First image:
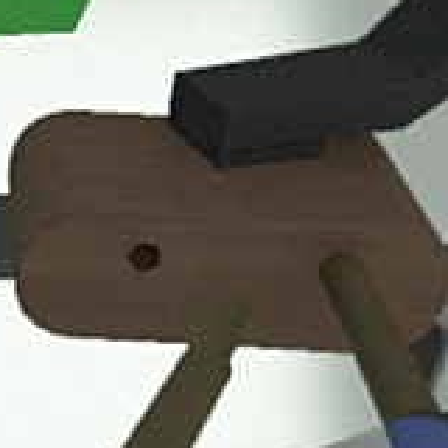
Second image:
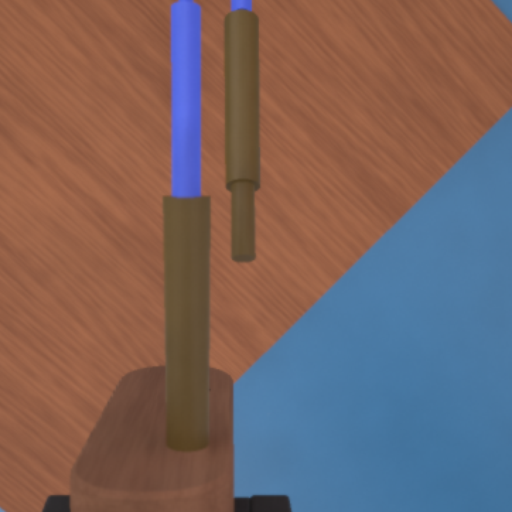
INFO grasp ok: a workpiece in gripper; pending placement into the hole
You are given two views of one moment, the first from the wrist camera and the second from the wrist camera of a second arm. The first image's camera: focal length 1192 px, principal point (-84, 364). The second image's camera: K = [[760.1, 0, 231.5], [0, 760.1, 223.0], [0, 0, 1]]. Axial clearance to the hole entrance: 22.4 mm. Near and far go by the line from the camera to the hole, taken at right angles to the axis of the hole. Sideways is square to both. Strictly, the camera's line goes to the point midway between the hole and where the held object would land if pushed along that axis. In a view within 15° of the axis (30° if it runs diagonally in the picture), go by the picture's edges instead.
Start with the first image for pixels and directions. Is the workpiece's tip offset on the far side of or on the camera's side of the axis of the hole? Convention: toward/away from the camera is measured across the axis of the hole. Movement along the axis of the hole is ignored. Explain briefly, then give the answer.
The first image: tip at (240, 309), hole at (144, 257)
The second image: tip at (243, 258), hole at (196, 389)
Let g be the gap along the axis, d the offset away from the first image's camera, and s the offset to the right in the first image
s ≈ 9.1 mm
In the first image it looks 8.0 mm out along the axis: 0.54 g + 0.84 d - 0.05 s = 8.0
In the second image it looks 19.6 mm out along the axis: 0.96 g - 0.1 d - 0.26 s = 19.6
Solving: g = 22.4 mm, d = -4.4 mm
So: Camera's side

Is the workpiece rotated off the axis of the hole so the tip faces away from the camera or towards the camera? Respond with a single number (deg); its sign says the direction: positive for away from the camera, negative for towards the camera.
11
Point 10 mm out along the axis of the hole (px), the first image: (154, 300)
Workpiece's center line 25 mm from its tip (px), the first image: (165, 434)
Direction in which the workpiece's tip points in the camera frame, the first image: [0.48, -0.51, 0.72]
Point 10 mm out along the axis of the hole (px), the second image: (196, 329)
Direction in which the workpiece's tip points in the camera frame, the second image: [0.00, 0.92, -0.39]
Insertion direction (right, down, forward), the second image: [0.00, 1.00, 0.07]
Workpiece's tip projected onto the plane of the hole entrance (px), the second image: (243, 401)
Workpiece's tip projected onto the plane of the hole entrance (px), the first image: (206, 209)
